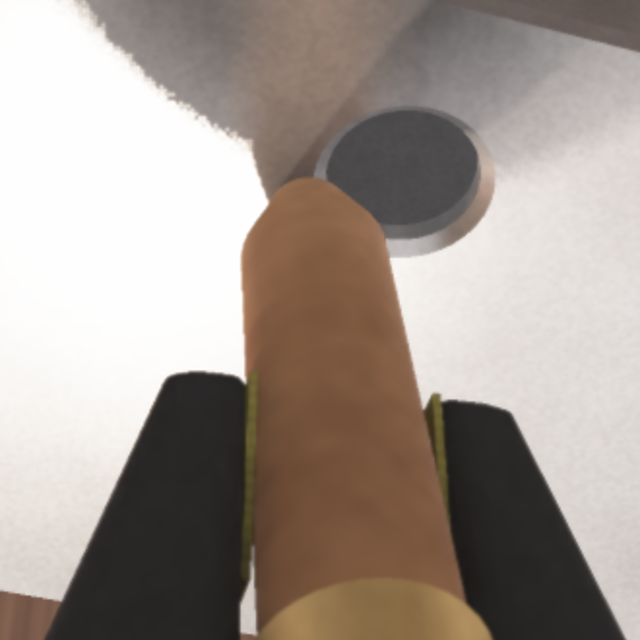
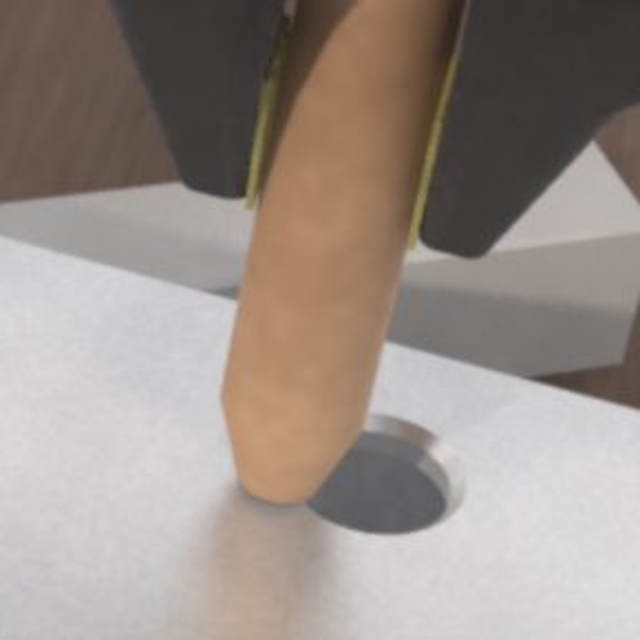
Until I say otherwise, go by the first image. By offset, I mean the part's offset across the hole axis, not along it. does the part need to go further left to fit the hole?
no
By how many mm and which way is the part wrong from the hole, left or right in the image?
9.3 mm left
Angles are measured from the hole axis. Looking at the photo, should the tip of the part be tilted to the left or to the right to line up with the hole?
To the right.
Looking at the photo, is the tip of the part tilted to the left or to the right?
To the left.
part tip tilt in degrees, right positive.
-3
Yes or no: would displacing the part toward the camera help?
Yes
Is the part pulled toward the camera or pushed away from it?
pushed
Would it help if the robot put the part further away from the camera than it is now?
No
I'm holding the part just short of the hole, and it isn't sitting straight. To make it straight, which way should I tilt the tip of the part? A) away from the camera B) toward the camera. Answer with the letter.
B
